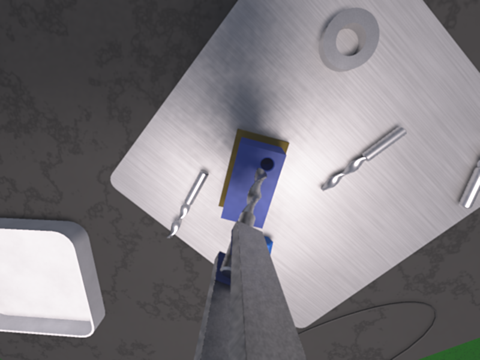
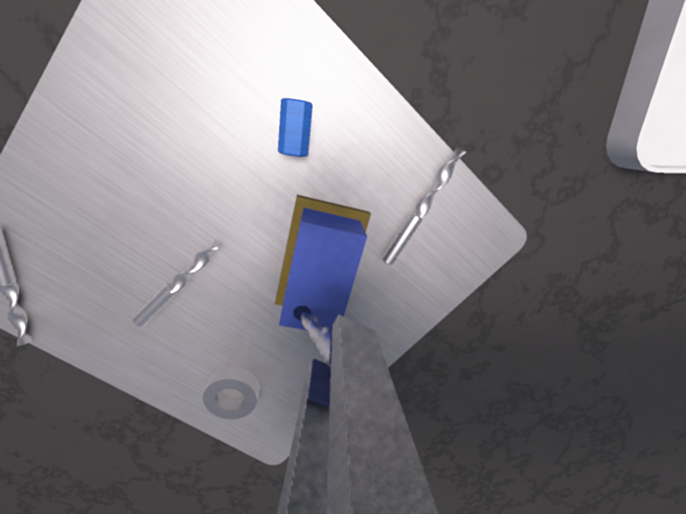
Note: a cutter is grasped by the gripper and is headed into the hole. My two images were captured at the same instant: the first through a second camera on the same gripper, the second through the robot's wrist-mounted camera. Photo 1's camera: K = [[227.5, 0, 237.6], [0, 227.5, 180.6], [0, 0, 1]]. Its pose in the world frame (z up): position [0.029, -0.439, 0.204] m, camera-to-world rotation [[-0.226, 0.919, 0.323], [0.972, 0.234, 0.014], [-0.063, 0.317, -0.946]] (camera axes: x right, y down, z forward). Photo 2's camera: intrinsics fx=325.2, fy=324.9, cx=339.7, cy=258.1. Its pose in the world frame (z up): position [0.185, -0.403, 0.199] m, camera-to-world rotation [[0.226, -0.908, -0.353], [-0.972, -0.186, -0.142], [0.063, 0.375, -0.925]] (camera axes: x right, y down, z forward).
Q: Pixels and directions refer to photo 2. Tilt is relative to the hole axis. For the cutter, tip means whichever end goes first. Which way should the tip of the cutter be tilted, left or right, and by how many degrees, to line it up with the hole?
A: Right, 9.9 degrees
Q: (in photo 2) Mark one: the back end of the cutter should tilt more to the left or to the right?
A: left
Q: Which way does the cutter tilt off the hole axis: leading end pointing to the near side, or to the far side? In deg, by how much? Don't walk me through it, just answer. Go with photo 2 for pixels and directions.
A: Far side, 19.6 deg
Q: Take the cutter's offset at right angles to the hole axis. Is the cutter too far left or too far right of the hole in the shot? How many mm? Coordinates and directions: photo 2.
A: Right, 4.1 mm
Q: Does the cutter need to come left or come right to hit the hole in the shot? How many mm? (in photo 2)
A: Left, 4.1 mm
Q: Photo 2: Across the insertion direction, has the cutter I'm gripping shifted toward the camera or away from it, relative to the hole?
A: It has shifted toward the camera.
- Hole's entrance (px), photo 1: (267, 164)
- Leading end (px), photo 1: (262, 172)
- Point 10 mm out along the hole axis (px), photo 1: (267, 167)
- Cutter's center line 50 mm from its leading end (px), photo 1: (248, 215)
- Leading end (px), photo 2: (308, 317)
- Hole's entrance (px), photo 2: (302, 313)
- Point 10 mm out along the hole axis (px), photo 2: (301, 322)
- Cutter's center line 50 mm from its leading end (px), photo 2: (326, 342)
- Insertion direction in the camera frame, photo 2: [-0.06, -0.37, 0.92]
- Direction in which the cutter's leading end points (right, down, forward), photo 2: [-0.26, -0.05, 0.96]
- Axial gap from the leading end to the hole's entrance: 10.8 mm
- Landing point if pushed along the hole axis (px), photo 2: (309, 308)
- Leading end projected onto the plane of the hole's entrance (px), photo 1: (261, 168)
